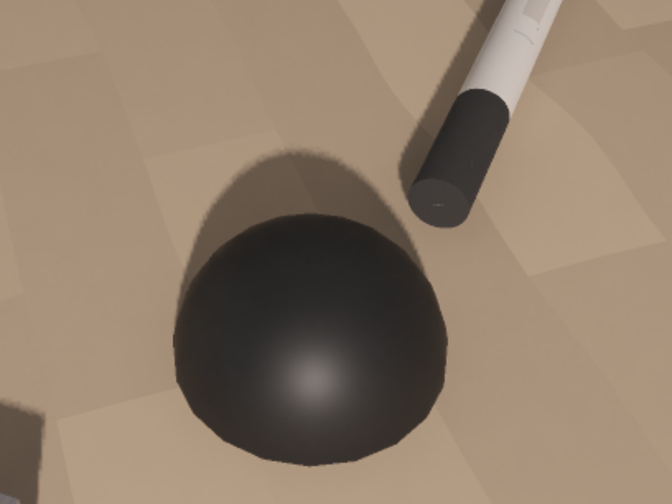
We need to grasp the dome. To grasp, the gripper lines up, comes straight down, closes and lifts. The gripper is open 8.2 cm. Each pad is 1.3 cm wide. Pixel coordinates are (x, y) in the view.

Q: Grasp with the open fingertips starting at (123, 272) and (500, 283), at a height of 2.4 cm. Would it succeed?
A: No
